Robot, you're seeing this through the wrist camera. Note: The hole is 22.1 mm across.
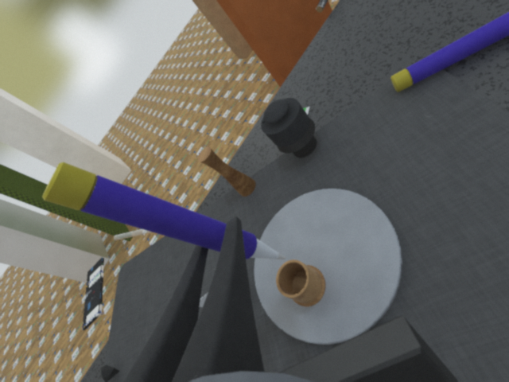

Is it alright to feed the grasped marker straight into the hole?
Not yet. Tilt the grasped marker's tail end 7.1° up in the image and 7.1° towards the camera, pivoting on its leading end. Move the grasped marker 9 mm down in the image. Then slide it straight in.
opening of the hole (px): (291, 278)
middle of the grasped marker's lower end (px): (284, 258)
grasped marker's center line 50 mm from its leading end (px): (224, 238)
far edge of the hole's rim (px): (280, 271)
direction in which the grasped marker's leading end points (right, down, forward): [0.72, 0.37, 0.59]
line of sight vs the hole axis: 32.3°
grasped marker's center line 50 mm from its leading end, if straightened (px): (236, 230)
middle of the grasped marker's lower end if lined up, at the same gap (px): (277, 271)
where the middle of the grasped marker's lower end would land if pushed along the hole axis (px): (298, 266)
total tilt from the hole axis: 10.0°
